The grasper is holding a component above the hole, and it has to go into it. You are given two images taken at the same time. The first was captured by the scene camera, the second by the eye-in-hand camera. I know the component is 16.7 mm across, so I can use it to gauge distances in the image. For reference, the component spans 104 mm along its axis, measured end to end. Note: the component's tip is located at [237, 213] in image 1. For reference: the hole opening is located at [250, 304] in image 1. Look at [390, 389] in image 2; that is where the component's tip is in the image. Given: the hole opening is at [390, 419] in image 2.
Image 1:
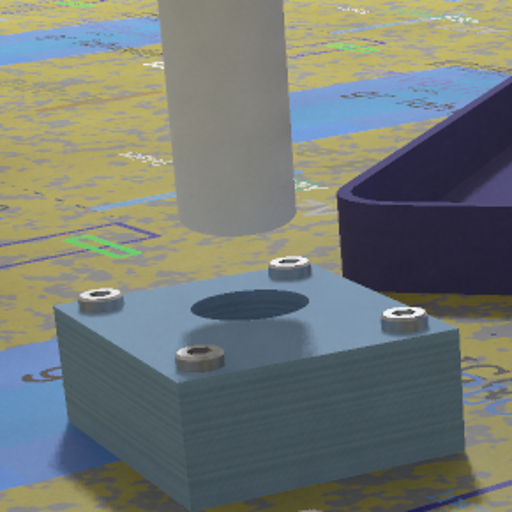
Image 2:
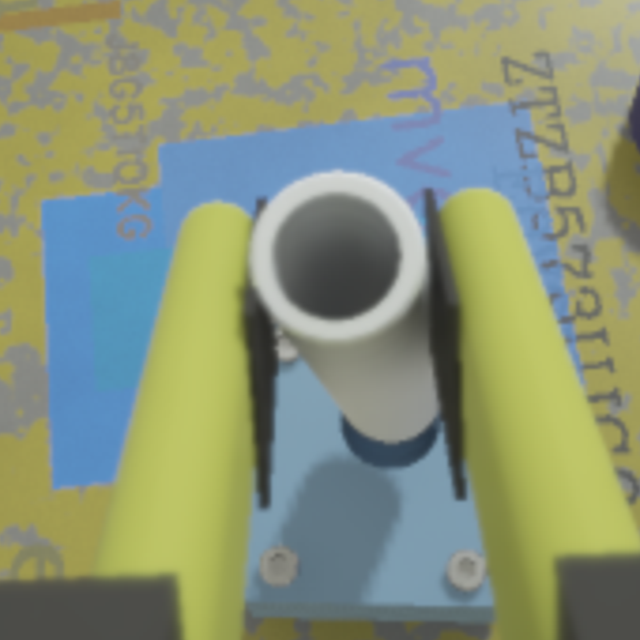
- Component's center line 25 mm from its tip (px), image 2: [382, 368]
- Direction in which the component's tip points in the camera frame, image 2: [0.11, 0.26, 0.96]
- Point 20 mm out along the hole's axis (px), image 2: [391, 385]

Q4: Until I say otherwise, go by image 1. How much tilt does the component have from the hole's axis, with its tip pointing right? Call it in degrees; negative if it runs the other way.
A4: -0.7

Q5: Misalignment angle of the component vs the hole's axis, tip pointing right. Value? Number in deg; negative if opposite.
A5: -0.7
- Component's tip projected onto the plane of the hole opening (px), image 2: [390, 411]
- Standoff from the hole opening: 13 mm

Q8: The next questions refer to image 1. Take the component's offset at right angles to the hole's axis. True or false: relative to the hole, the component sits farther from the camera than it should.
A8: True

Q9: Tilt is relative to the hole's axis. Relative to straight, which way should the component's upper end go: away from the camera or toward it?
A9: Its upper end should go away from the camera.

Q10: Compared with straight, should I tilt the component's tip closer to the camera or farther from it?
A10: Closer to the camera.
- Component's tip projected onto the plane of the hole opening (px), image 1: [245, 302]
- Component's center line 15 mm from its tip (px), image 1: [229, 109]

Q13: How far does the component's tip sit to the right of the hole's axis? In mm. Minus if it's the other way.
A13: -1

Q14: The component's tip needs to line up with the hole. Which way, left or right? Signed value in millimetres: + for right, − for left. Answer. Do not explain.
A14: 1
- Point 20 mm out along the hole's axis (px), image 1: [237, 164]
